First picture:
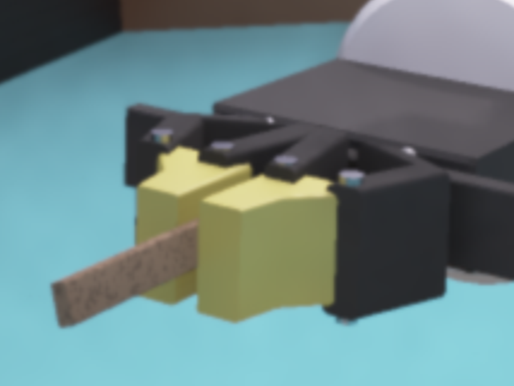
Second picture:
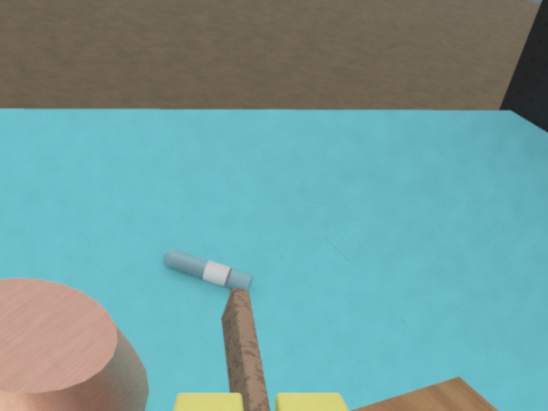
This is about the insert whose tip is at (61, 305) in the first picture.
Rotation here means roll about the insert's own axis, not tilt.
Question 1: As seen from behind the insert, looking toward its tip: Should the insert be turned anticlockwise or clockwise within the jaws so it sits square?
Anticlockwise
